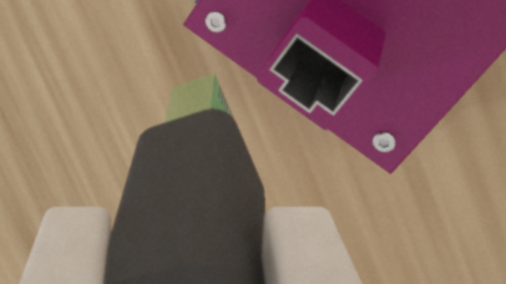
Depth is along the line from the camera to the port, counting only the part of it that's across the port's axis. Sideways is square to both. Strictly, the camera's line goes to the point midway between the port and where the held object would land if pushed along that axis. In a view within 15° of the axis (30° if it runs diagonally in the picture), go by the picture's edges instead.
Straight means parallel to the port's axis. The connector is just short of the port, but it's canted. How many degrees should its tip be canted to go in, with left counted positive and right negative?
-14°

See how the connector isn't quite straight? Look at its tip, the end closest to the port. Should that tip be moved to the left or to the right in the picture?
Right

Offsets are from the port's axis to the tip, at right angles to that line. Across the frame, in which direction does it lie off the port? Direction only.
left

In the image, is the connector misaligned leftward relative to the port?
Yes

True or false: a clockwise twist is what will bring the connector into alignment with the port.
False

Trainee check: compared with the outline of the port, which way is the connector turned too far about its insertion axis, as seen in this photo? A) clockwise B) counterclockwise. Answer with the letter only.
A
